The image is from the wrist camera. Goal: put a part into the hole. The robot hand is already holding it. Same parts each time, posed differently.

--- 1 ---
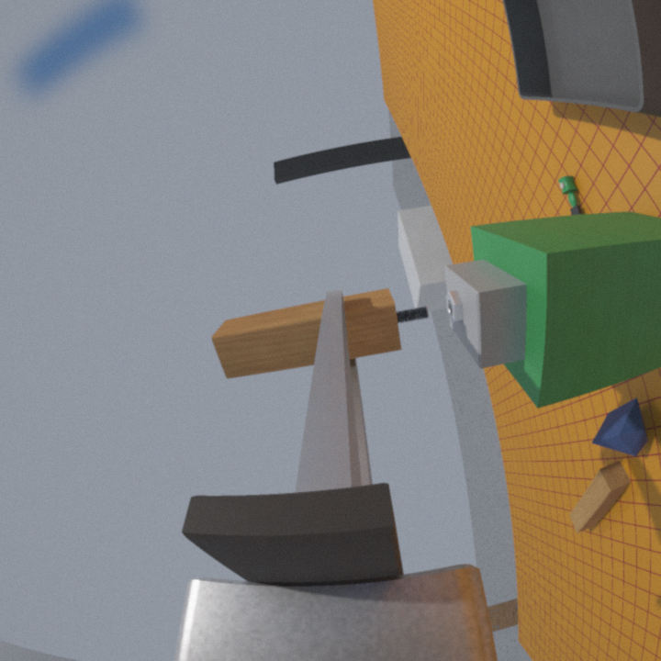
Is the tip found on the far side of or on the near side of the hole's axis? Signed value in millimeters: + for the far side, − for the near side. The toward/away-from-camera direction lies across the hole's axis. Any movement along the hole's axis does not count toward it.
0.0
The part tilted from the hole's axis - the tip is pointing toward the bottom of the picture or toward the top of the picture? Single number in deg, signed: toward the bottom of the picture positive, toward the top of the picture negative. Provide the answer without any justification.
0
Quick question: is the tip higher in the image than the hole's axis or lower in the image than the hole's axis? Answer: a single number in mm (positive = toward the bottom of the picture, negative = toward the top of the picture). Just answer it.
0.0
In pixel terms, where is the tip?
[427, 312]
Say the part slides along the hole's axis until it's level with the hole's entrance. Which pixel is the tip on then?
[450, 307]

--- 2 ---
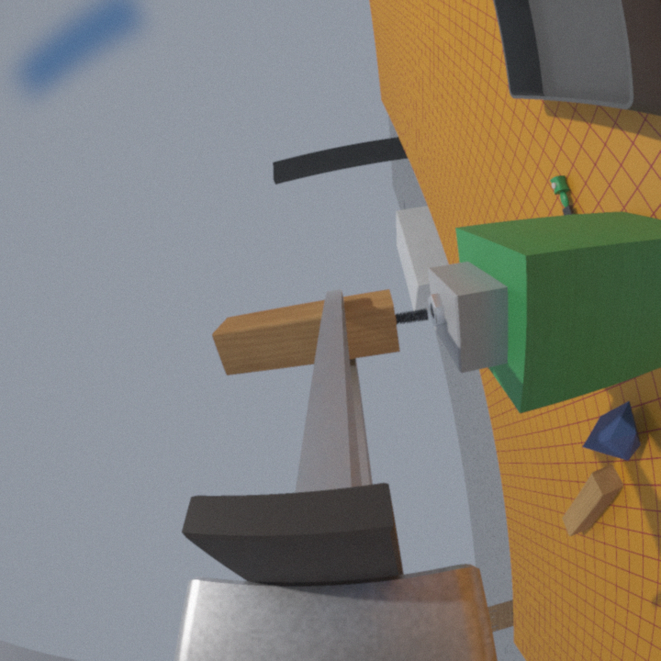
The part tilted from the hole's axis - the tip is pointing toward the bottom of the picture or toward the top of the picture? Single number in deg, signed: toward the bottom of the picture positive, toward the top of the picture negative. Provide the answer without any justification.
1
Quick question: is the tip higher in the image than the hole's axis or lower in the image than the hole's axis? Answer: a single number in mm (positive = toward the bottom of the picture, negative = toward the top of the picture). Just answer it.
1.1
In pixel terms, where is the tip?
[427, 314]
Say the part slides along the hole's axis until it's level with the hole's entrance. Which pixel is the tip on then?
[432, 313]

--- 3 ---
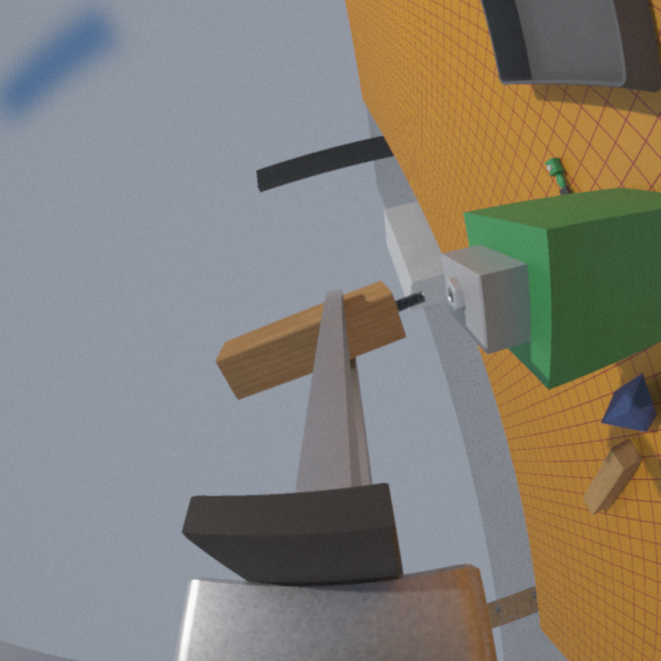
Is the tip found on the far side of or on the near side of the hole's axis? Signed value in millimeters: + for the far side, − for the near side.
5.8
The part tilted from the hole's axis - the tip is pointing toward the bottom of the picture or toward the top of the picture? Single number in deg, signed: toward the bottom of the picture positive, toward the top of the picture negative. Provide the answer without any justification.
-6
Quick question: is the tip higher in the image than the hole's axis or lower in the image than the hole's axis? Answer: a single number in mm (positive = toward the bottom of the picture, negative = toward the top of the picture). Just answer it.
-2.7
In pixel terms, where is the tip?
[423, 296]
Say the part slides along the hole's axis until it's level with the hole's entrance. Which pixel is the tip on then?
[445, 290]

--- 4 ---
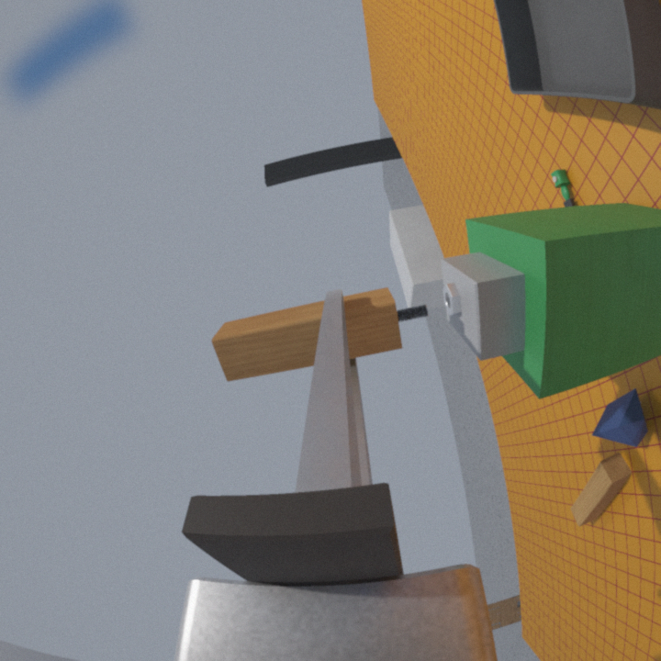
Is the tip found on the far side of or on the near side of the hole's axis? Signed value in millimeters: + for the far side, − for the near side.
2.5
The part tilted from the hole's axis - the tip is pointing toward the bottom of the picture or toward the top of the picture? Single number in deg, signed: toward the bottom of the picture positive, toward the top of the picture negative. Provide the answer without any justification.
0
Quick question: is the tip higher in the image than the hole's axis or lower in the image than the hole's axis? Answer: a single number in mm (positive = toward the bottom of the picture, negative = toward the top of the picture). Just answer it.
2.4
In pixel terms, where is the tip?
[426, 310]
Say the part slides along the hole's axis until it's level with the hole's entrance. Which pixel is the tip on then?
[447, 306]

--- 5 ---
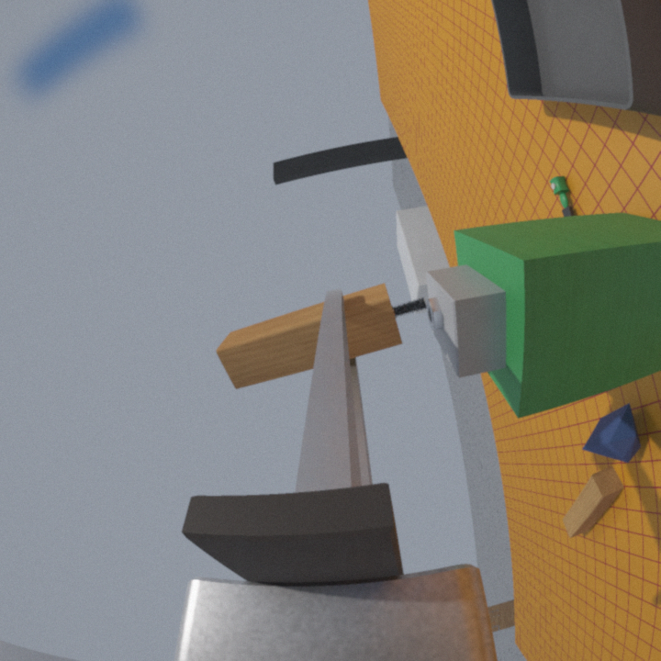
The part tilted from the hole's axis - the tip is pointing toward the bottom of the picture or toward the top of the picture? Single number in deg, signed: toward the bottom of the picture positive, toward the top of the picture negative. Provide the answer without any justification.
-6
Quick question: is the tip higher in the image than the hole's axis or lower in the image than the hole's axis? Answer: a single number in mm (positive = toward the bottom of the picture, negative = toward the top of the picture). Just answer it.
-5.7
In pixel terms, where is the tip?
[425, 302]
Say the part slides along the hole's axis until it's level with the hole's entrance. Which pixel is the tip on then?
[428, 302]

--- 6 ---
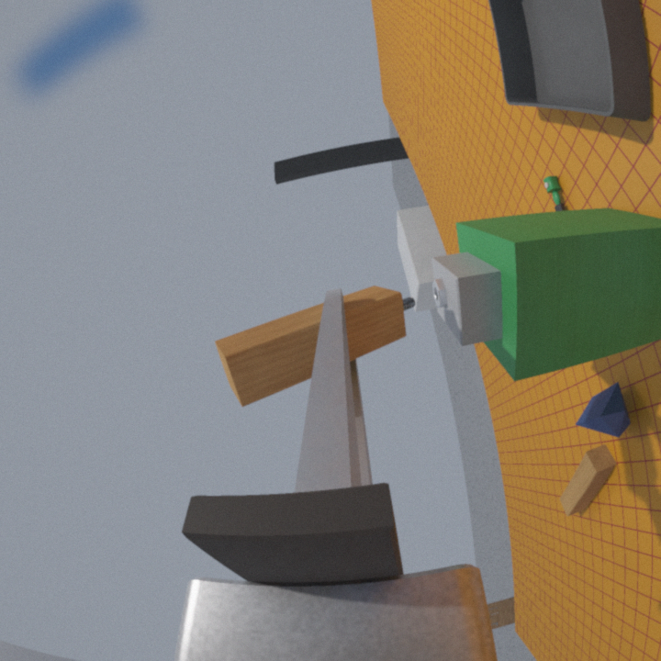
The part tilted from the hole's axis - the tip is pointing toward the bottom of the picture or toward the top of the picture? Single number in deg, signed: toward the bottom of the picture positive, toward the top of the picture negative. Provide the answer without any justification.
-9
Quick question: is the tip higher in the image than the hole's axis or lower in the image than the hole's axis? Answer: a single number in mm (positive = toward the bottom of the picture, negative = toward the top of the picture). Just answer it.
1.7
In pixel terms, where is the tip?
[411, 301]
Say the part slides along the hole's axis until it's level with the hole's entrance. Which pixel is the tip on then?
[436, 297]

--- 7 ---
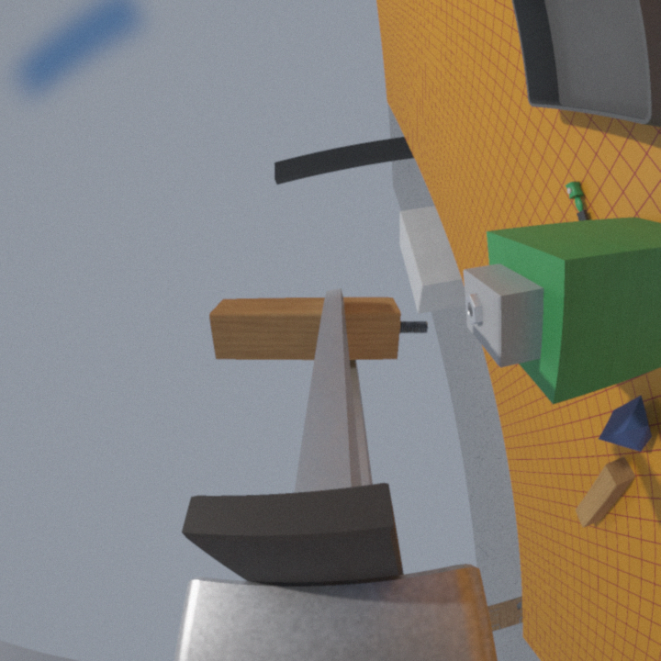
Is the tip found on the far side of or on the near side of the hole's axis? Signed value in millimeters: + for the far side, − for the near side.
-2.1
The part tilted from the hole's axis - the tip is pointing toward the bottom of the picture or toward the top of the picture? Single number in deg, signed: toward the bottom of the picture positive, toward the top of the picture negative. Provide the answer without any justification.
10
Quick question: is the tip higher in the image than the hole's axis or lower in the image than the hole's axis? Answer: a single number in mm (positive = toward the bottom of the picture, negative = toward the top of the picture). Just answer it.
4.2
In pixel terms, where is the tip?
[426, 327]
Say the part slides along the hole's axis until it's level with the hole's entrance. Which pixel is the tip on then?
[472, 318]

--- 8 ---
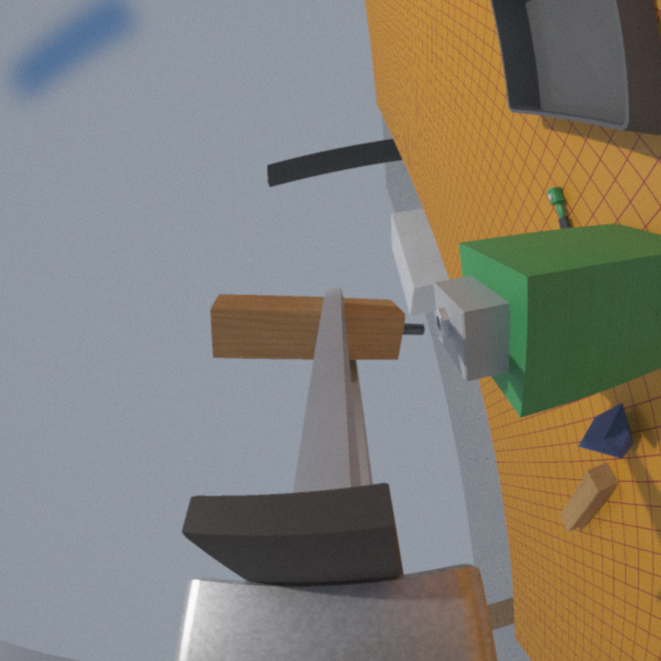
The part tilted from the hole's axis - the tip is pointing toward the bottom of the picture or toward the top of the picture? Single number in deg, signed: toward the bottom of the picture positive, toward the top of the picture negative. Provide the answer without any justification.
11
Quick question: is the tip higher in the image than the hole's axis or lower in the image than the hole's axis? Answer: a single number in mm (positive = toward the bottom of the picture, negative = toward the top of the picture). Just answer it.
1.4
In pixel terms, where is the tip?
[422, 329]
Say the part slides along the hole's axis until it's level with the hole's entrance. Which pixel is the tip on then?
[438, 326]
